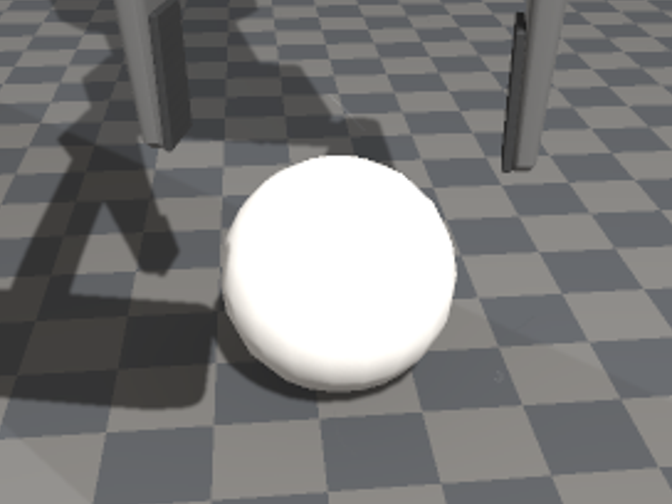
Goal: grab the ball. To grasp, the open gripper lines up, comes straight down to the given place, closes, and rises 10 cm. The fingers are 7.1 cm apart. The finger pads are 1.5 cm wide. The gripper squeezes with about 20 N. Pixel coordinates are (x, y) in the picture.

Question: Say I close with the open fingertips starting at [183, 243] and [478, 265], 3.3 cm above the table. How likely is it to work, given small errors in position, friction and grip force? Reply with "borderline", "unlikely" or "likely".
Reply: likely
